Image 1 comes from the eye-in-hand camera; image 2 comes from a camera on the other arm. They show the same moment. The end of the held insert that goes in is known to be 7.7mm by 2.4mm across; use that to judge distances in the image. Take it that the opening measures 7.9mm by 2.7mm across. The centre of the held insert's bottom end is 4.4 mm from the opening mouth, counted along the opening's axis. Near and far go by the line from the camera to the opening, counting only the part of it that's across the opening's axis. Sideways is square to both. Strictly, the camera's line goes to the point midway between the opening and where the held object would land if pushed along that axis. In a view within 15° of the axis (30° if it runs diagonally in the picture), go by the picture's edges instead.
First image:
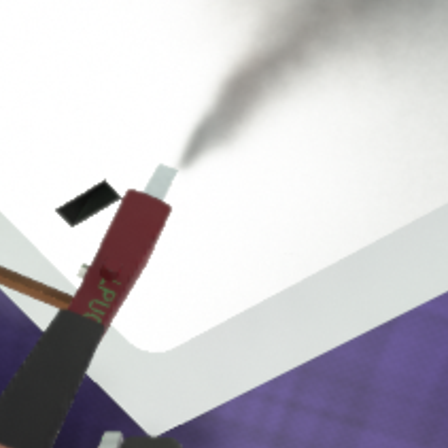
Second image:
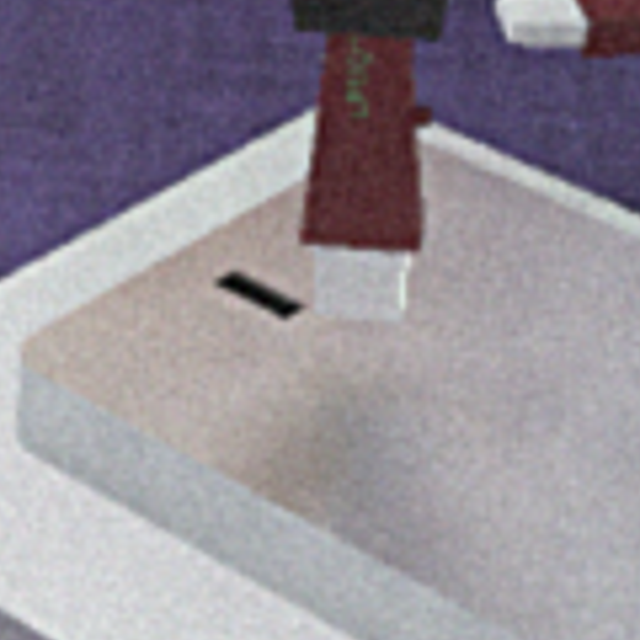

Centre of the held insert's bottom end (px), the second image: (359, 311)
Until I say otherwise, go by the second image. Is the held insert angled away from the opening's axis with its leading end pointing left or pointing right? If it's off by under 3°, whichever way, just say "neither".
Right
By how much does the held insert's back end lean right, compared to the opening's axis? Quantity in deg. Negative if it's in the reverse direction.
-4
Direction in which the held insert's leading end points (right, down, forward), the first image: [0.09, -0.49, 0.86]
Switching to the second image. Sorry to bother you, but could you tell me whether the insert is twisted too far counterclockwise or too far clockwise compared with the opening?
Counterclockwise
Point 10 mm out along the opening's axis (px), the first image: (58, 251)
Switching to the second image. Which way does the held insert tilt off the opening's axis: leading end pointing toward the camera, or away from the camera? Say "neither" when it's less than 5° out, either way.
neither
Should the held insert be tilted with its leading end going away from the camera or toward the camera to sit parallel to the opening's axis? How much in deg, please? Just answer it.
Away, 1°
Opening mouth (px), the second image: (259, 294)
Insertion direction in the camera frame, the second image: [-0.07, 0.83, 0.56]
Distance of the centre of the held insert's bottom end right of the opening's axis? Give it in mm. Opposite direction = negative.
8.9
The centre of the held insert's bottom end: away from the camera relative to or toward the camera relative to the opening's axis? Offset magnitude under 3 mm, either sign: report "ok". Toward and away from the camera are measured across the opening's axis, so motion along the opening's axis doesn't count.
Toward
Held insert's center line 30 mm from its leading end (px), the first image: (54, 379)
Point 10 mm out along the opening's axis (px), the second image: (268, 199)
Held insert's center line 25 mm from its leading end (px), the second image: (368, 51)
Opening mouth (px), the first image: (88, 204)
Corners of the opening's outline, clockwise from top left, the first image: (57, 210), (104, 181), (119, 197), (72, 225)
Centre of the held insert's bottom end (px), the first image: (159, 188)
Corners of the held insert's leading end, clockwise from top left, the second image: (317, 300), (404, 308), (401, 323), (313, 314)
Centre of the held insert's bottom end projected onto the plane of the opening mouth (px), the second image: (354, 353)
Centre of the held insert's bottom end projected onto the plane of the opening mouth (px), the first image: (169, 169)
